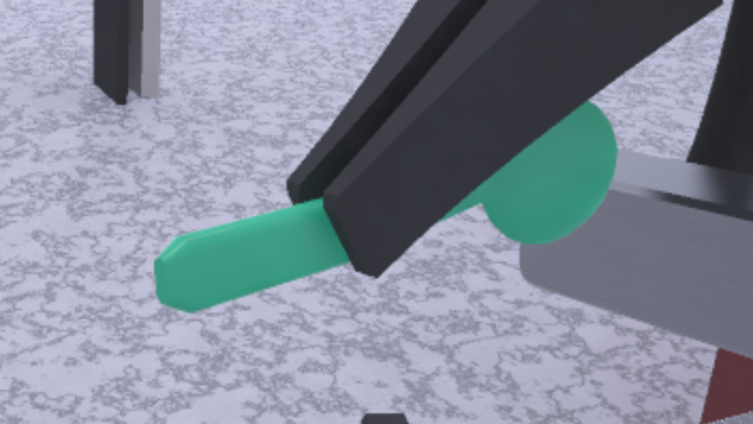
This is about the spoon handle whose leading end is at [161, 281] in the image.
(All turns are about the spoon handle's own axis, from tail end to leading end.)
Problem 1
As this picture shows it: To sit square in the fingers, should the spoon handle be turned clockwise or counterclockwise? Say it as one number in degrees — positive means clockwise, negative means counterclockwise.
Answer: 7

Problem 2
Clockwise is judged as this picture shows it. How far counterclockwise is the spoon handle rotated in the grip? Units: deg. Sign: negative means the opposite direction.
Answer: 7
